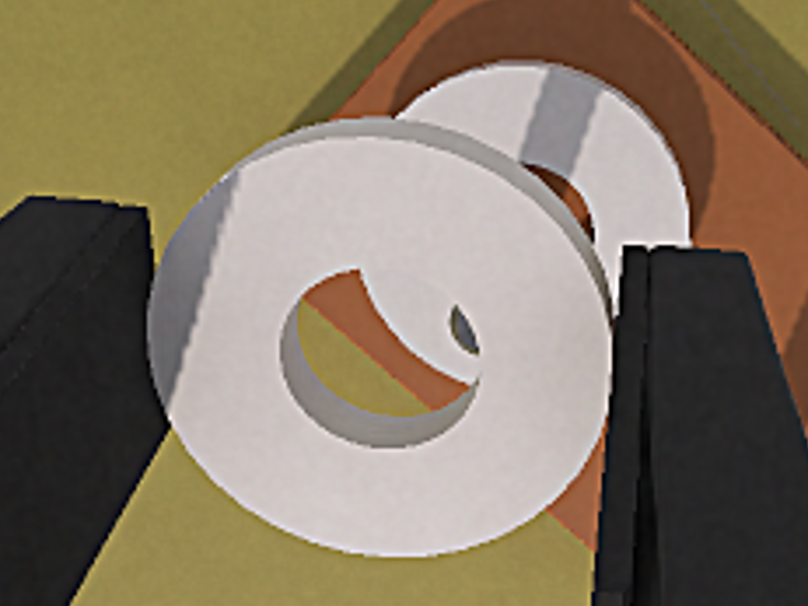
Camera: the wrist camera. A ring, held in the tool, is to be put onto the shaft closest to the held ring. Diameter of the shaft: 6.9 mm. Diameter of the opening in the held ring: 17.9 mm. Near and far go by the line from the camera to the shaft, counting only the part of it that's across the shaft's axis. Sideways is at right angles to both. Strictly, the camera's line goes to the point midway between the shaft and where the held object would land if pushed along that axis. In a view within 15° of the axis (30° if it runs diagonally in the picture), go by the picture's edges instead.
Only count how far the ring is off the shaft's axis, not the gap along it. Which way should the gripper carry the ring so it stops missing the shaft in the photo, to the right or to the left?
It should carry it to the right.

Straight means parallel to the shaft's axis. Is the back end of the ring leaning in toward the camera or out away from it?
away

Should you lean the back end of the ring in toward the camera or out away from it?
toward

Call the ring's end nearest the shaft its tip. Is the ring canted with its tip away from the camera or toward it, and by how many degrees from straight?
Tip toward the camera, 6.9°
